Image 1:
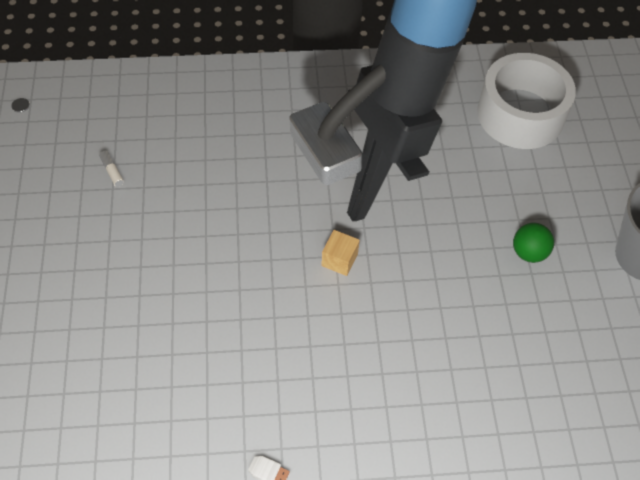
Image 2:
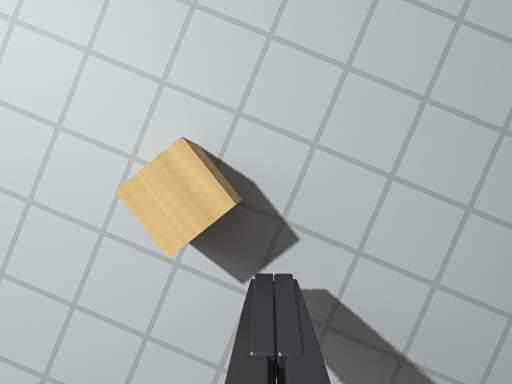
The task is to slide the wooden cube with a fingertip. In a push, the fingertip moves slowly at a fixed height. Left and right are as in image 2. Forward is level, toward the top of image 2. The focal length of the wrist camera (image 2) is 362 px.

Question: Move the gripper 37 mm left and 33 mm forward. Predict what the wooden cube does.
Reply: It slides, and turns clockwise by about 40° (seen from above).
